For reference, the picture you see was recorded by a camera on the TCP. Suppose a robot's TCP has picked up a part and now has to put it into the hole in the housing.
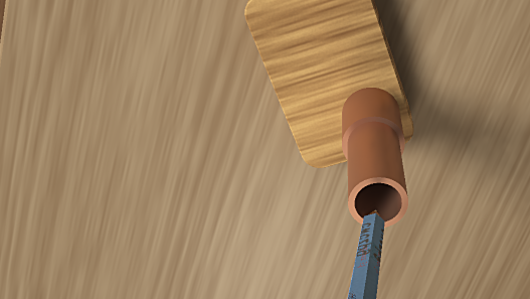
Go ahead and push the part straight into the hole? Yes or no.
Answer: No. Tilt the part's tail end 5° right and 15° farther from the camera, pivoting on its leading end. Then push it straight in.
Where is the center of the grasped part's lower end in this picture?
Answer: (375, 211)
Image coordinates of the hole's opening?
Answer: (378, 203)
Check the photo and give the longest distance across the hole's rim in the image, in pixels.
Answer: 48 px
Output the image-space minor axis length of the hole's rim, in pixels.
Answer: 40 px
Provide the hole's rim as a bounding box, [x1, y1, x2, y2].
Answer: [354, 182, 401, 222]
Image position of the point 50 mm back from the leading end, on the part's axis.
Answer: (363, 287)
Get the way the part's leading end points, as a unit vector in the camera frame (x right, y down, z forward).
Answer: [0.09, -0.14, 0.99]
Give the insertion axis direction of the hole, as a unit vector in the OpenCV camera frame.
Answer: [-0.01, -0.38, 0.92]
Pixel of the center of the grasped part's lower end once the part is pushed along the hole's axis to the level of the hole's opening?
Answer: (374, 202)
